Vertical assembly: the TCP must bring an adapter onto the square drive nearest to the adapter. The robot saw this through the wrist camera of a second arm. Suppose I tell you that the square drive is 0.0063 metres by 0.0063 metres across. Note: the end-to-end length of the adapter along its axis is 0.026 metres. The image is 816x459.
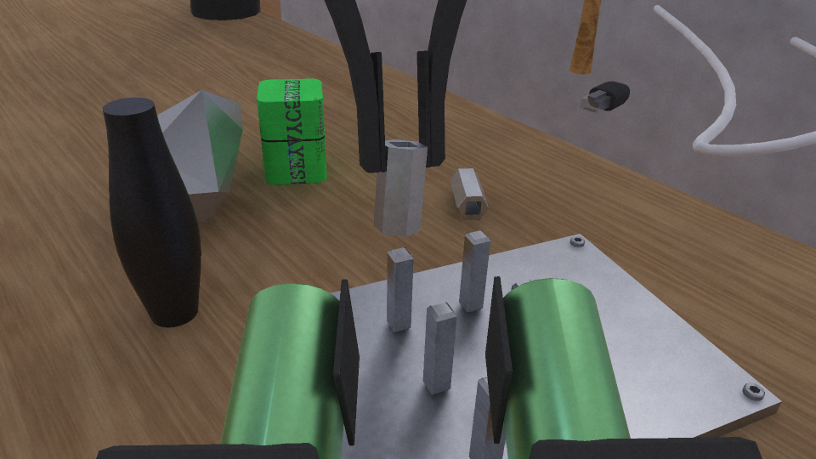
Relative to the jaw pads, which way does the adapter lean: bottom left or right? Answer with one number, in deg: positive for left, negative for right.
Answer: 4
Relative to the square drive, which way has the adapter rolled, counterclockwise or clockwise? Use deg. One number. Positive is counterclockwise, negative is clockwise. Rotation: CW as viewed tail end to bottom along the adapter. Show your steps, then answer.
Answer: Across its bottom, its midline runs from (377, 230) to (415, 228)
Matched to the square drive, that would run from (377, 230) to (415, 228)
So it's rolled about 0°
Final answer: 0
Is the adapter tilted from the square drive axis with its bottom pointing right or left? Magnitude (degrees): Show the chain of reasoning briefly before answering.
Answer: Bottom at (396, 229)
20 mm back along its center line: (401, 163)
If it were straight, that would be at (397, 169)
The difference has a component of 3.9 px right
At about 3.51 px/mm, that's 3.9 / 3.51 = 1.1 mm
Its tail end leans asin(1.1 / 20) = 3° that way, so its bottom points left
Final answer: 3° left
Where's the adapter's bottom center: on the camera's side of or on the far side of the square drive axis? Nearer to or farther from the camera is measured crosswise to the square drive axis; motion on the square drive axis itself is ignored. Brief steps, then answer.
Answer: Bottom at (396, 229), square drive at (400, 252)
Gap along the axis ≈ 7.7 mm
Pushed straight on, it lands at (396, 250)
Its miss has a component of 1.6 px away from the camera
Scale that way ≈ 1.86 px/mm
Offset = 1.6 / 1.86 = 0.9 mm
Final answer: Far side
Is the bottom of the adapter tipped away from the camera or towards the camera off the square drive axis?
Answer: Towards
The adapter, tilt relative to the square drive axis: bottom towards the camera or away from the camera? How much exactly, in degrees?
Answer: 13° towards
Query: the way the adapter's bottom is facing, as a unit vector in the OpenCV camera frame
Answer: [-0.08, 0.94, 0.33]
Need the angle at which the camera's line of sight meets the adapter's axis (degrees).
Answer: 71
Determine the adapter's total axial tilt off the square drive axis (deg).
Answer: 14
